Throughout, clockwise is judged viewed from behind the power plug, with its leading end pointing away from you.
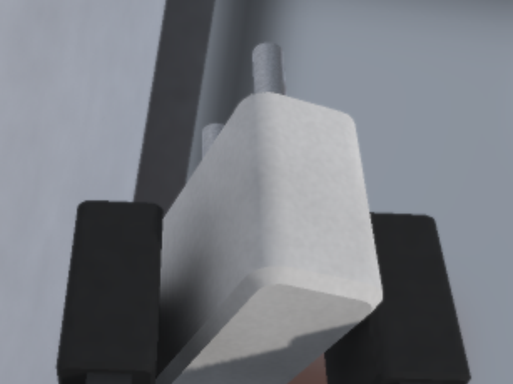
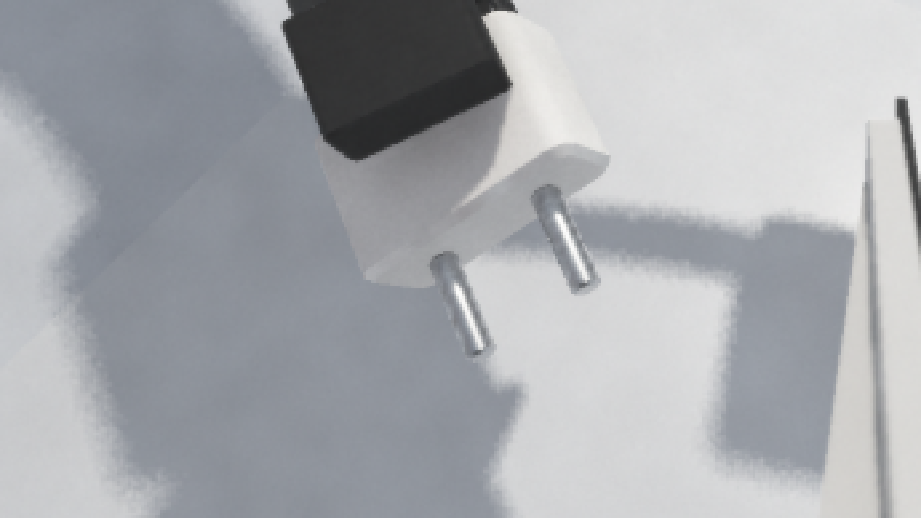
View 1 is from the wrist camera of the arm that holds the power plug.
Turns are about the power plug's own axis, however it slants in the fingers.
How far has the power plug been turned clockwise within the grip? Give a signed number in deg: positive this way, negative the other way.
18
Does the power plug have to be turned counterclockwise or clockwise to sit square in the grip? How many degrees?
counterclockwise, 18°
